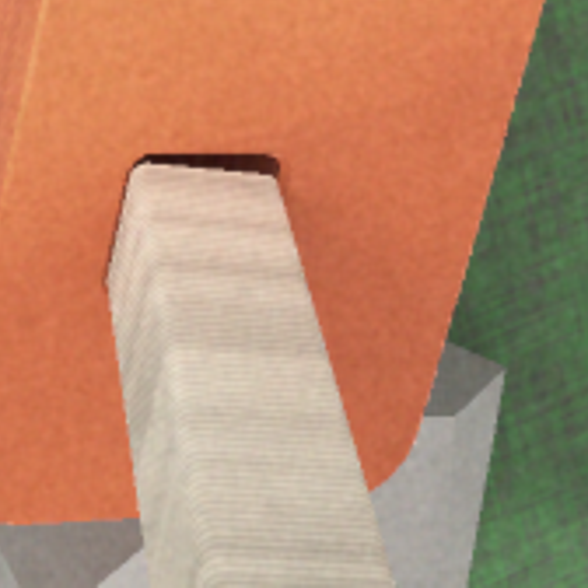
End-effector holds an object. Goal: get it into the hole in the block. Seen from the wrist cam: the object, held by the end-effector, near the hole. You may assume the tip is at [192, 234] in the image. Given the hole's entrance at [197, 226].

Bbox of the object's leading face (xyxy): [104, 161, 281, 305]
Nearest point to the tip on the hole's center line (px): [201, 236]
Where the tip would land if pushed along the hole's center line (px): [188, 225]

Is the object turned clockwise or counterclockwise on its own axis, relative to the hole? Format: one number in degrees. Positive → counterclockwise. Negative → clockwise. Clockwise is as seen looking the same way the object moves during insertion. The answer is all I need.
0

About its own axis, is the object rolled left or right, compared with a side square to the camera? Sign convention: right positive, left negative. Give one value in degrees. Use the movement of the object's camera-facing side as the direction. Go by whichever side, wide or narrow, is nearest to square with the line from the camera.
+22

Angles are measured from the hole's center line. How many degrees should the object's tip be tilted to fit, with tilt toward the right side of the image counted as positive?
-6°

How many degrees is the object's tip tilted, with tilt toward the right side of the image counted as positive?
6°

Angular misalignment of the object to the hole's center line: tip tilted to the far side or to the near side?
Far side

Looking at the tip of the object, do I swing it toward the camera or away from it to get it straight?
Toward

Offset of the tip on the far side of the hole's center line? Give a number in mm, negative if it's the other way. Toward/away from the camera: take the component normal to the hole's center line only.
-0.5
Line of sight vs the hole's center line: 42°
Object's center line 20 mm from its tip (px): [233, 425]

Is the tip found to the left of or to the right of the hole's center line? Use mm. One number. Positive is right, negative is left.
-0.5

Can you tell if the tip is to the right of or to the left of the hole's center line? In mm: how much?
0.5 mm left
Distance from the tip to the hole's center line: 0.7 mm
